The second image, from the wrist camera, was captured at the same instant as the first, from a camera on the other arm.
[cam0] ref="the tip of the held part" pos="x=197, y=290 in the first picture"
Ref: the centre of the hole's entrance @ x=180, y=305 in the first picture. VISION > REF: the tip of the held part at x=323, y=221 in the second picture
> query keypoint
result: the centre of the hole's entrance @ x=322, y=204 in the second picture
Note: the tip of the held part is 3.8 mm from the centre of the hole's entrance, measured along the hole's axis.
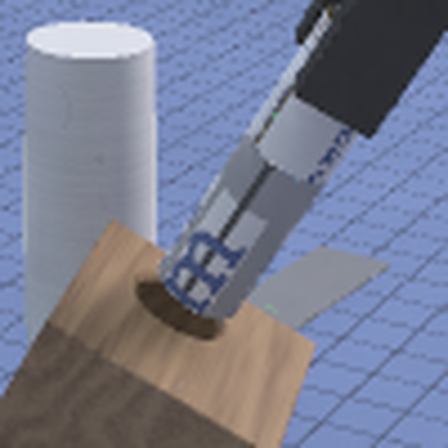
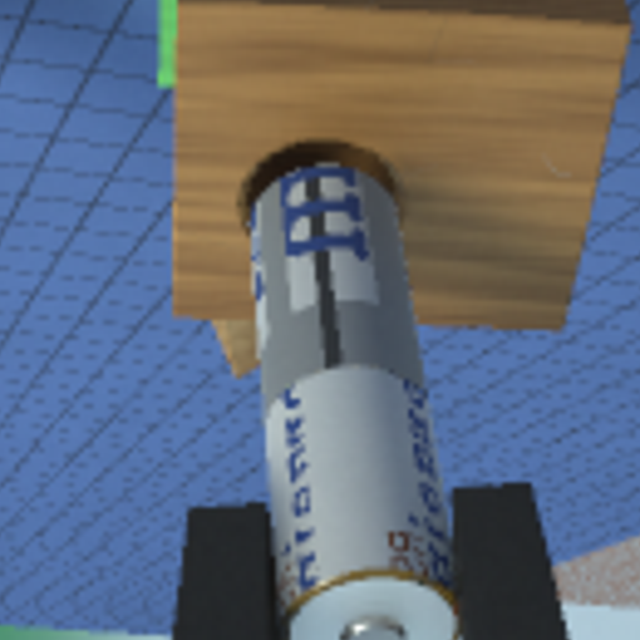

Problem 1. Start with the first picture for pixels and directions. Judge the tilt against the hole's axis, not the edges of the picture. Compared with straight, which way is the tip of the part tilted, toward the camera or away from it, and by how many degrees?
Away from the camera, 2°
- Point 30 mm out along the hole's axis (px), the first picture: x=275, y=153
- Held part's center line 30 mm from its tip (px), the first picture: x=296, y=142
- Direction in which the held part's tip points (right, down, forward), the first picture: [-0.50, 0.67, 0.54]
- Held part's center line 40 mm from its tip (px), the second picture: x=361, y=533
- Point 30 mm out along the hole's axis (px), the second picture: x=333, y=426
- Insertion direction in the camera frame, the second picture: [0.00, -0.79, 0.61]
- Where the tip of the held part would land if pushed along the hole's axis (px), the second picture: x=322, y=197
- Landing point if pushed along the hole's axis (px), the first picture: x=185, y=308
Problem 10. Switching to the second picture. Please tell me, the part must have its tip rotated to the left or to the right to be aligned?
To the right.
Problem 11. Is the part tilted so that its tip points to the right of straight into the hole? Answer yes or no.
no
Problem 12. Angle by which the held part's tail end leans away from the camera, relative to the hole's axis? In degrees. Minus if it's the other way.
-1
